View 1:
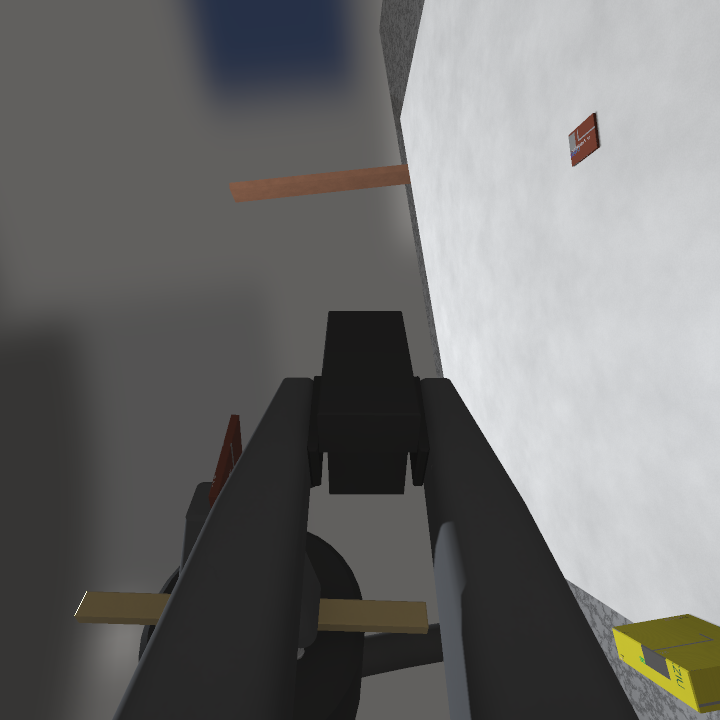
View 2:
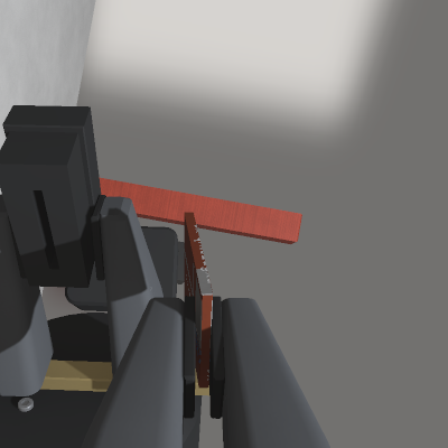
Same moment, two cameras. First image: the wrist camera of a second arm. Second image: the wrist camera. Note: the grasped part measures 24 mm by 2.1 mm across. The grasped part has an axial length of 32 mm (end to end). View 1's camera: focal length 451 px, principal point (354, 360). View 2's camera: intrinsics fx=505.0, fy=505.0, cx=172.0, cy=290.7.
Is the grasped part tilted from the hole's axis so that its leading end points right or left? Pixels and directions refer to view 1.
Right
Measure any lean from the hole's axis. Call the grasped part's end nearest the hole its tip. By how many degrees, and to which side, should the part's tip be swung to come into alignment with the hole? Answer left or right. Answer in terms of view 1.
5 degrees, left
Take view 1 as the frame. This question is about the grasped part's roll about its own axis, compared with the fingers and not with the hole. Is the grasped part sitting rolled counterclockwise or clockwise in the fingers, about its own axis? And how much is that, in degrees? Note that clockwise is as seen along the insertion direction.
0 degrees
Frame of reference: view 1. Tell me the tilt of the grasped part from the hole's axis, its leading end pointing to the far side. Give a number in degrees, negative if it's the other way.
-12
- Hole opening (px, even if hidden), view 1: (365, 433)
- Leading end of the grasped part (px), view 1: (224, 452)
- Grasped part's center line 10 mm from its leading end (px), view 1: (227, 473)
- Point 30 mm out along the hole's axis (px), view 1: (363, 510)
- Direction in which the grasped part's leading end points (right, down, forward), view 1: [0.12, -0.71, -0.69]
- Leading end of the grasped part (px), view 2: (188, 256)
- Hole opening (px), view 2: (46, 232)
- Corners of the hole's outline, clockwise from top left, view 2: (30, 190), (41, 190), (59, 269), (49, 269)
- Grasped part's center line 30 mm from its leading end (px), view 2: (204, 338)
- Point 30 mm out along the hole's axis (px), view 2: (13, 328)
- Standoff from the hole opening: 2.8 mm
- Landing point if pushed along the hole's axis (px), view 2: (188, 248)
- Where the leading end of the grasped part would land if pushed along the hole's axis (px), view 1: (223, 444)
